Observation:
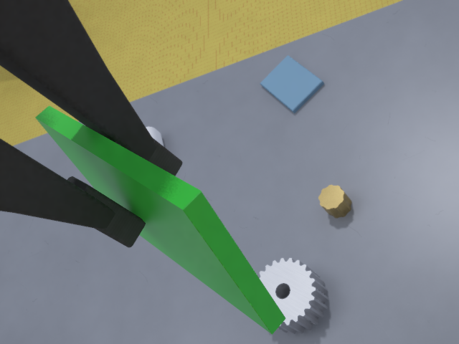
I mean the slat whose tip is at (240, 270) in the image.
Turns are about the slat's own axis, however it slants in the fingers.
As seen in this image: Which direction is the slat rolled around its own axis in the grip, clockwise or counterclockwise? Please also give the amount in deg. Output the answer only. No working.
Clockwise, 15 degrees
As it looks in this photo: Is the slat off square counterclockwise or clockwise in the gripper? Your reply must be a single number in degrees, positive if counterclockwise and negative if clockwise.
-15
